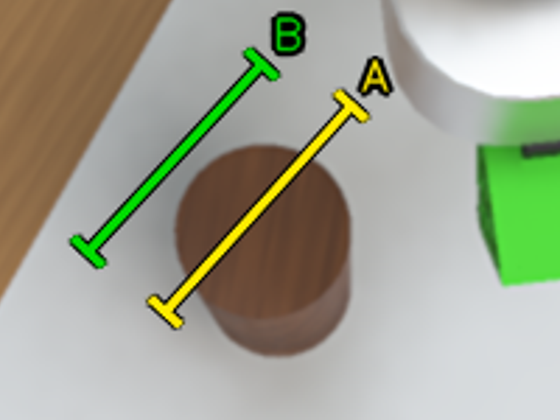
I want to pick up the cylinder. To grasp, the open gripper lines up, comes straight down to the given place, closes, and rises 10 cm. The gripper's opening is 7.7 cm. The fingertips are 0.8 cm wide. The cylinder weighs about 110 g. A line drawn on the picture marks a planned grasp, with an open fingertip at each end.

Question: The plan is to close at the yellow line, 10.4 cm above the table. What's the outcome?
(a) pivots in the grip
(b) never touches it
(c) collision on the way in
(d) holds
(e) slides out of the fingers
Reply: b
